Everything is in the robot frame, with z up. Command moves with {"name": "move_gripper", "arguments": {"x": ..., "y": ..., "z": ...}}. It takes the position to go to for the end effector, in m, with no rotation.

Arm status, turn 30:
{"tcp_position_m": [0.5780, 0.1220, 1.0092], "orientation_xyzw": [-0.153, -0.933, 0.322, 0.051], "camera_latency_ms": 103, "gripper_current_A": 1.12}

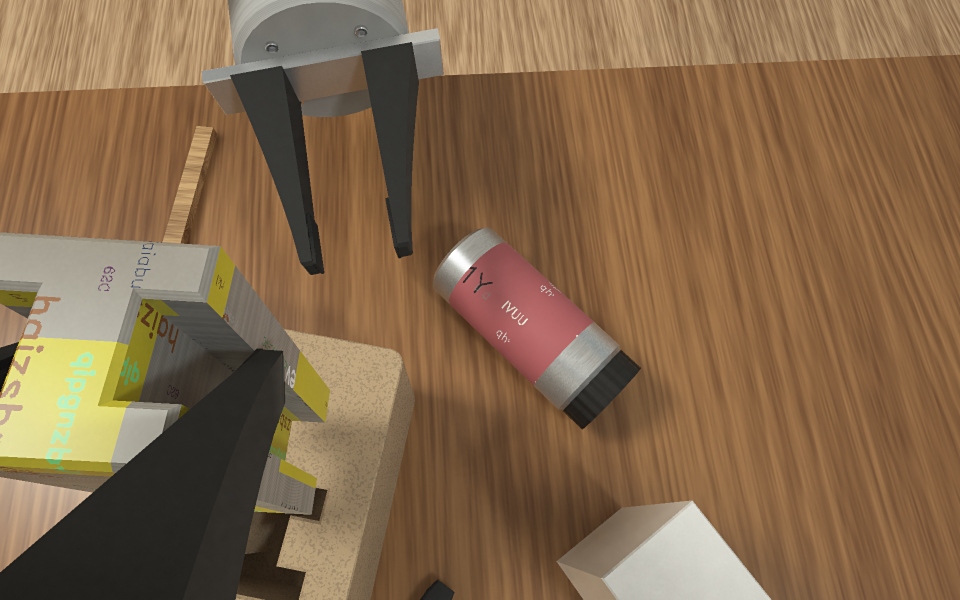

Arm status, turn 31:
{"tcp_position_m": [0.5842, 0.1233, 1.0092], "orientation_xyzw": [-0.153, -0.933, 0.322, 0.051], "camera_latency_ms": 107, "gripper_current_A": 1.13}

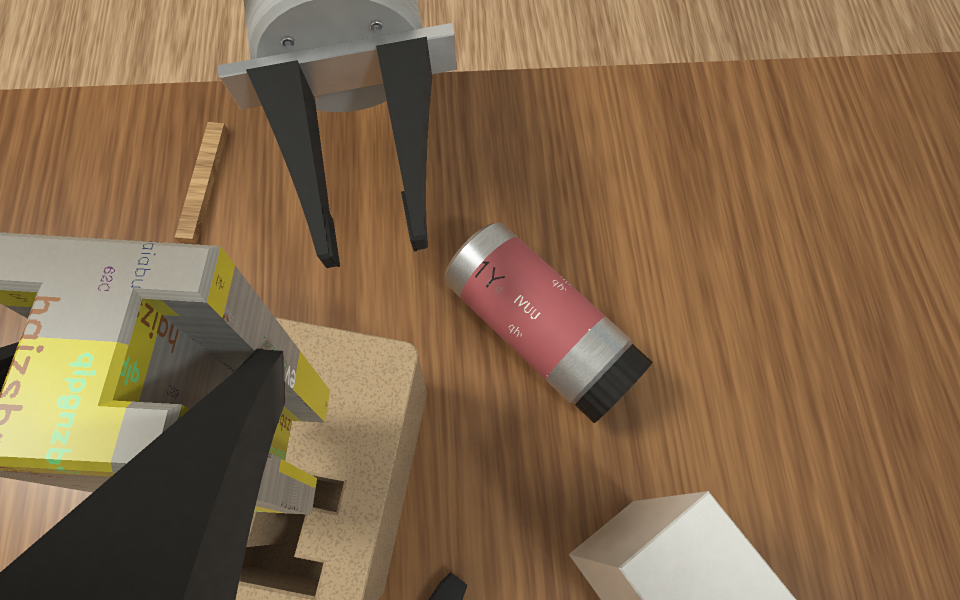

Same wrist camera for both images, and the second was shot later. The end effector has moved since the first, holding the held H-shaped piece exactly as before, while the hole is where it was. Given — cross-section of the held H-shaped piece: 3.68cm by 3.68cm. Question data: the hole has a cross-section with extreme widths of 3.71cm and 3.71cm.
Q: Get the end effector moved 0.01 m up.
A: {"name": "move_gripper", "arguments": {"x": 0.5842, "y": 0.1233, "z": 1.0192}}
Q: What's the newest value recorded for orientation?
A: [-0.153, -0.933, 0.322, 0.051]
